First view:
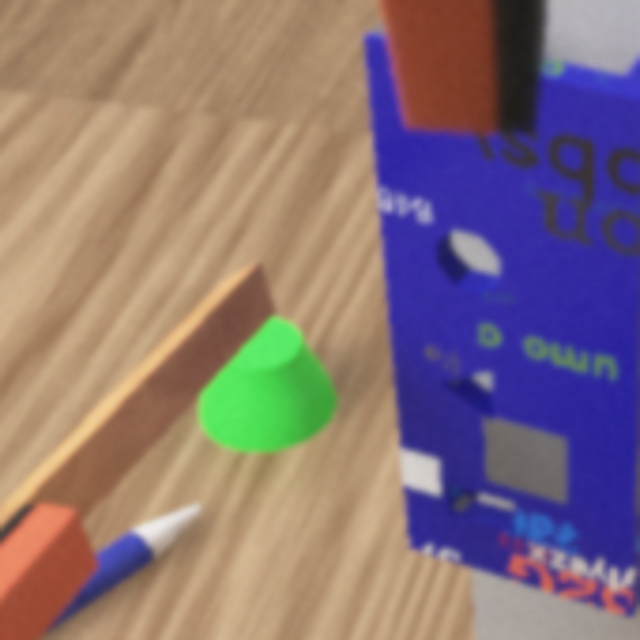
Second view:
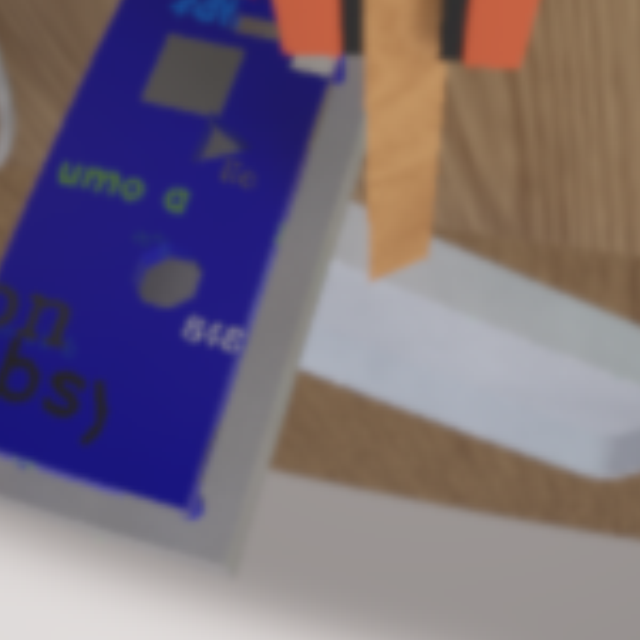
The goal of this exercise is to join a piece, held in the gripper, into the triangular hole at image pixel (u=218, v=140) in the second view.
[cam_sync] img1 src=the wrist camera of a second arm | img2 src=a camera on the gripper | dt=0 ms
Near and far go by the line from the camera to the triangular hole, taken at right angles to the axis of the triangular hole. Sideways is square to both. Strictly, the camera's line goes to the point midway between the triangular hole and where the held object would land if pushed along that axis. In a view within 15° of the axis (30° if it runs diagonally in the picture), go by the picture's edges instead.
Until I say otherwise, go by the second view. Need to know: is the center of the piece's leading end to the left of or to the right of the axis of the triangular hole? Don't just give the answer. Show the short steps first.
Leading end at [390, 256], triangular hole at [218, 140]
Gap along the axis ≈ 6.5 mm
Pushed straight in, it lands at [390, 274]
Its miss has a component of 153.8 px to the right
Scale that way ≈ 6.24 px/mm
Offset = 153.8 / 6.24 = 24.6 mm
Final answer: Right

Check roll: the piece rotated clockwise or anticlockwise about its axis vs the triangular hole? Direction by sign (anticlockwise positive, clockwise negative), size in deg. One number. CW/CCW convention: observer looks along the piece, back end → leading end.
10

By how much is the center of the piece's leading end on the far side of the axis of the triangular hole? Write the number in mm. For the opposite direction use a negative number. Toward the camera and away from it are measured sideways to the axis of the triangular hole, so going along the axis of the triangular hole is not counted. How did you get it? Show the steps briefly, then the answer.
The second view: leading end at [390, 256], triangular hole at [218, 140]
The first view: leading end at [255, 282], triangular hole at [474, 392]
Let g be the gap along the axis, d the offset away from the second view's camera, and s the offset to the right in the second view
s ≈ 24.7 mm
In the second view it looks -22.8 mm out along the axis: 0.53 g + 0.84 d - 0.1 s = -22.8
In the first view it looks -37.3 mm across the axis (right is positive): 0.79 d - 0.61 s = -37.3
Solving: g = 6.2 mm, d = -28.1 mm
Final answer: -28.1
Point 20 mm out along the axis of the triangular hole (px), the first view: [415, 472]
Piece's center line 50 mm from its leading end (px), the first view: [57, 487]
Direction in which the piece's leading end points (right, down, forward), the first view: [0.37, -0.57, 0.73]
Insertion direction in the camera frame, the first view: [0.37, -0.57, 0.73]
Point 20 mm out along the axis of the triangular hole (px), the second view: [202, 72]
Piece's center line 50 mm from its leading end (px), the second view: [394, 66]
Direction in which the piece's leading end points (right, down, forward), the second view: [-0.04, 0.48, 0.87]
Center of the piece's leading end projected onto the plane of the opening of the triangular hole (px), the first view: [277, 259]

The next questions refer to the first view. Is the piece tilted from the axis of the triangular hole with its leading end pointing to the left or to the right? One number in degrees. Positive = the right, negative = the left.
0
